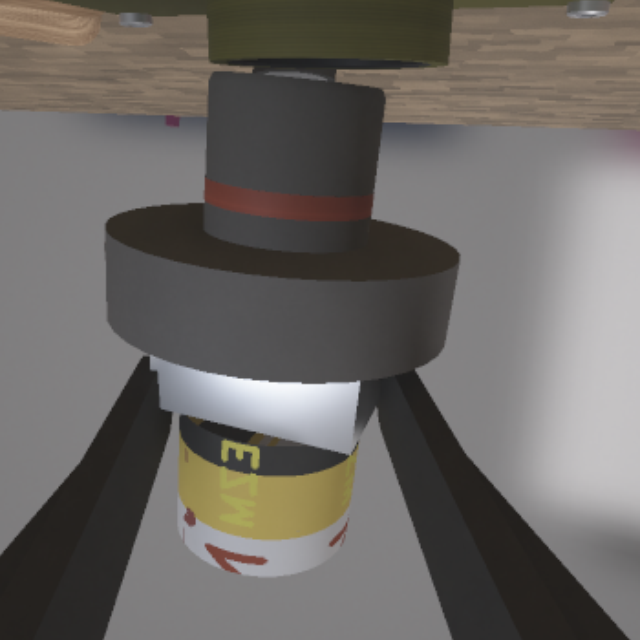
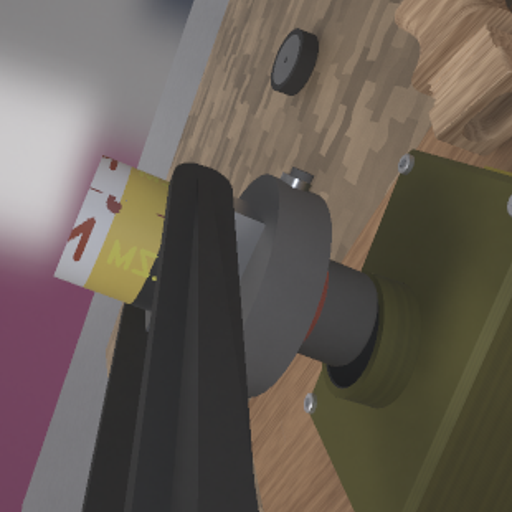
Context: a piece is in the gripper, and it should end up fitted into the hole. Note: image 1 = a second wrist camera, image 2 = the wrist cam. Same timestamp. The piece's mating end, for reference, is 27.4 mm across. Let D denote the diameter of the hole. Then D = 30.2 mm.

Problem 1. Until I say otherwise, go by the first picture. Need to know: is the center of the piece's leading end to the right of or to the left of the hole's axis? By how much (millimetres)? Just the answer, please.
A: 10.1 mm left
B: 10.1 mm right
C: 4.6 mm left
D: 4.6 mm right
C
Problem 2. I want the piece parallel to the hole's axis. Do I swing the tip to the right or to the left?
Left
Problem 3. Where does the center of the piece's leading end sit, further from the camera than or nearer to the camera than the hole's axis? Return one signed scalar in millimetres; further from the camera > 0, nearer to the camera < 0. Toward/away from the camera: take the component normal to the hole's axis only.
-0.5
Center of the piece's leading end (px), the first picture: [298, 80]
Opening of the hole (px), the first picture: [328, 64]
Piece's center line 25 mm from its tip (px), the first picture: [285, 241]
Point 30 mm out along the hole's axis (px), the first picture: [325, 256]
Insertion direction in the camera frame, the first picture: [0.01, -0.93, -0.37]
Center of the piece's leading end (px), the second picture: [350, 319]
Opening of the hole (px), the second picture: [350, 332]
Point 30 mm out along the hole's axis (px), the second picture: [252, 303]
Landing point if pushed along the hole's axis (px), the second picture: [357, 322]
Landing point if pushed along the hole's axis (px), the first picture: [298, 63]
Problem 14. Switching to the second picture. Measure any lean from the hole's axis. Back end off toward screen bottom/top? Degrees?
Toward screen top, 4°
